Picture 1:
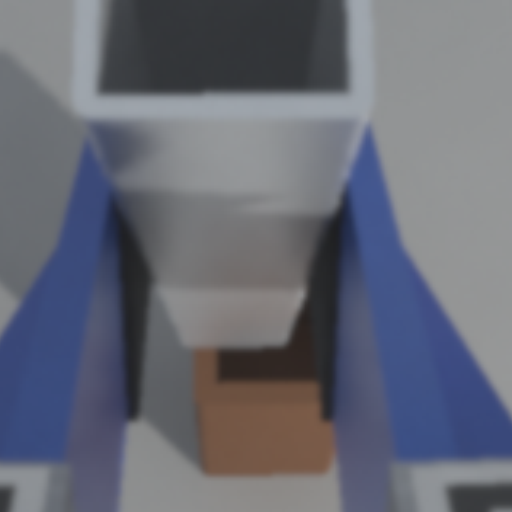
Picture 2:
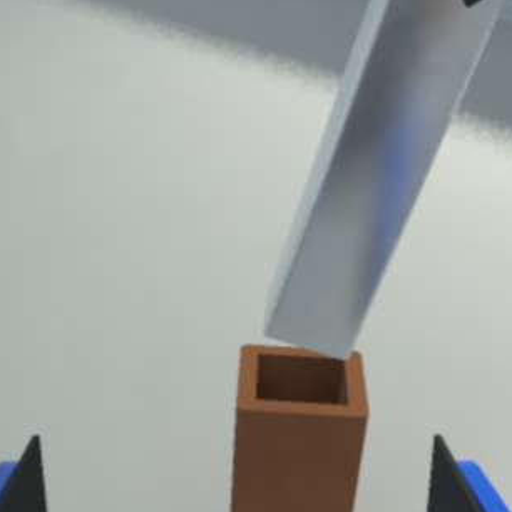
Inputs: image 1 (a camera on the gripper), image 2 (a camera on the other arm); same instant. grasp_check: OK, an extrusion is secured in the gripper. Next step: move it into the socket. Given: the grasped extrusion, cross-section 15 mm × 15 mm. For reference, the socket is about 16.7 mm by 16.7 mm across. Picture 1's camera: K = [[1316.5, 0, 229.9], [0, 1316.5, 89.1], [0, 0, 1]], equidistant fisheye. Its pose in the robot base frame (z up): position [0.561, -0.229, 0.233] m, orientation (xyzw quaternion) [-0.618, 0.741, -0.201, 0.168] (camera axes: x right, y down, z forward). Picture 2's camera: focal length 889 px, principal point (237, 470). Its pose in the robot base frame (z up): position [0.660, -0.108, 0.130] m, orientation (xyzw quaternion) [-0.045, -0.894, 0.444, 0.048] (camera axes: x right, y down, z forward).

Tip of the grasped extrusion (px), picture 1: (232, 293)
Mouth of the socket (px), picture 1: (271, 329)
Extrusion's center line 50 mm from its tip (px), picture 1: (231, 231)
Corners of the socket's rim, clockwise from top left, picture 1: (215, 279), (324, 278), (329, 381), (216, 383)
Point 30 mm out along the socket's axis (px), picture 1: (278, 251)
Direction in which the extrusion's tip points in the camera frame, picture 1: [0.01, 0.28, 0.96]
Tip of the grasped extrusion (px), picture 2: (306, 327)
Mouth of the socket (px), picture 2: (301, 378)
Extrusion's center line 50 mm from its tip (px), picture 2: (426, 19)
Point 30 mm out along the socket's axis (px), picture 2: (317, 222)
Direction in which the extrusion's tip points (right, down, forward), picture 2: [-0.29, 0.75, 0.59]
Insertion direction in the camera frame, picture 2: [-0.05, 0.80, 0.60]
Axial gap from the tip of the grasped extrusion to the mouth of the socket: 13.7 mm
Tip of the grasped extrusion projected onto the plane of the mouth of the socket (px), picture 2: (299, 395)
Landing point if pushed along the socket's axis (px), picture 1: (232, 327)
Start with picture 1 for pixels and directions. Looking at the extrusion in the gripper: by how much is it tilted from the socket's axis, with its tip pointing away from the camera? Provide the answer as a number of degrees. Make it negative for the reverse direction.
14
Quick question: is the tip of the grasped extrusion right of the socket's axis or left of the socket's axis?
Left
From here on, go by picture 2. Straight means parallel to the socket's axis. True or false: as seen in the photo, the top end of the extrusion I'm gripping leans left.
False
